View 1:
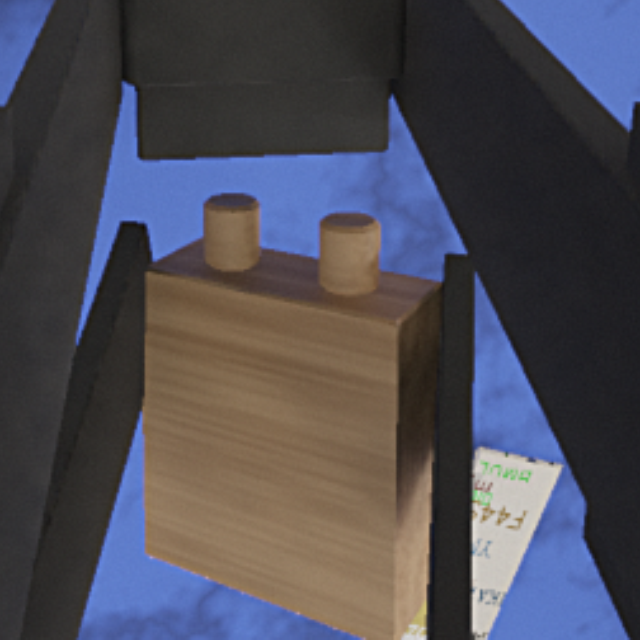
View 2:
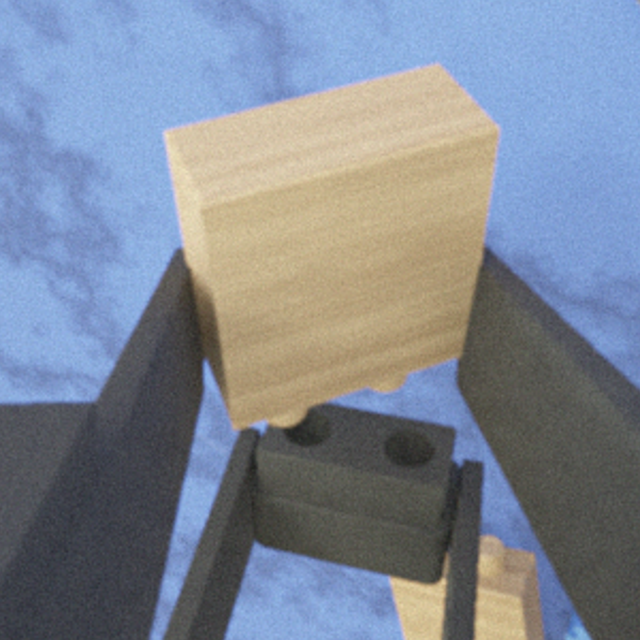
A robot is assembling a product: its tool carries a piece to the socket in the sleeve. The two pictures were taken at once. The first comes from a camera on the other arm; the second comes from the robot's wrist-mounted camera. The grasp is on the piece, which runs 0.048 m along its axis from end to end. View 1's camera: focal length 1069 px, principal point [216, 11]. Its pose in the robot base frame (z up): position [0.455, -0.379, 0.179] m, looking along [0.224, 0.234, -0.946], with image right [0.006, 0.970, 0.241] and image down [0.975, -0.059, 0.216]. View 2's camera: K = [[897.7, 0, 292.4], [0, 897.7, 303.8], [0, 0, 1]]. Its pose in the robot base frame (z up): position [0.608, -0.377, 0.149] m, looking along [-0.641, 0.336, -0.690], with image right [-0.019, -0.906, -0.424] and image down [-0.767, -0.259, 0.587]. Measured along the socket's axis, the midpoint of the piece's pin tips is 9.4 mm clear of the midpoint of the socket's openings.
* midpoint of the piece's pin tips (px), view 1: [288, 209]
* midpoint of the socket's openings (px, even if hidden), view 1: [258, 139]
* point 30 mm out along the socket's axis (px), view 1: [258, 359]
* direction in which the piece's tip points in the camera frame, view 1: [-0.01, -0.99, -0.11]
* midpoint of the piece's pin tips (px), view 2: [334, 392]
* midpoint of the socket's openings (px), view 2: [357, 437]
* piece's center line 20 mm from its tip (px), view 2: [333, 301]
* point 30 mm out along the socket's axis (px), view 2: [362, 291]
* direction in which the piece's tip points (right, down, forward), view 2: [0.04, 0.69, 0.72]
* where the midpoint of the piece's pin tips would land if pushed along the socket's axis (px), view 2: [333, 433]
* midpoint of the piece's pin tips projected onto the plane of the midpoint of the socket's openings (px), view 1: [289, 138]

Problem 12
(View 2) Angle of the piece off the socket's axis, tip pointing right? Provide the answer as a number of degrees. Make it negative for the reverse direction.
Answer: 1

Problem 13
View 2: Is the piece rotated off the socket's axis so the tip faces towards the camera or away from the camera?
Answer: away

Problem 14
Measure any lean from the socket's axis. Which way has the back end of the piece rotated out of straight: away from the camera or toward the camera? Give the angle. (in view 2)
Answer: Toward the camera, 6°

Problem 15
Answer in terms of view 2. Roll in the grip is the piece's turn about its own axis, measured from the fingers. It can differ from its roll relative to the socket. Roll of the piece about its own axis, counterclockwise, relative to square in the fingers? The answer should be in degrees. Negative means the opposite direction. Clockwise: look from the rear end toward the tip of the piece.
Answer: 19

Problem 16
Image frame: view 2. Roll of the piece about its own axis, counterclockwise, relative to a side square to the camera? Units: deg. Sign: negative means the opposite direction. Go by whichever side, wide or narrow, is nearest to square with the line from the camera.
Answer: 22

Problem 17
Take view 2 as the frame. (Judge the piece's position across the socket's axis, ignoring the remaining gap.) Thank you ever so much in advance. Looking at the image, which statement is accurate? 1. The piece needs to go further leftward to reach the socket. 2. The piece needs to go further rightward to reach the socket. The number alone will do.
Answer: 2

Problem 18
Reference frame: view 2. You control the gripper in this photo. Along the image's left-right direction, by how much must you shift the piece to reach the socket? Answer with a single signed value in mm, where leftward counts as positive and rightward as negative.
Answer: -3.8 mm

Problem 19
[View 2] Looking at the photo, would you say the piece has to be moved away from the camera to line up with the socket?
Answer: No

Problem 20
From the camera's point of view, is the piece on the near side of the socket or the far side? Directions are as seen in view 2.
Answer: The far side.

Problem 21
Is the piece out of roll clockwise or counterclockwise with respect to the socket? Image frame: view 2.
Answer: counterclockwise

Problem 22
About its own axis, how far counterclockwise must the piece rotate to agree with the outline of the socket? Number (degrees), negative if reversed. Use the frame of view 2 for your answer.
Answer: -36
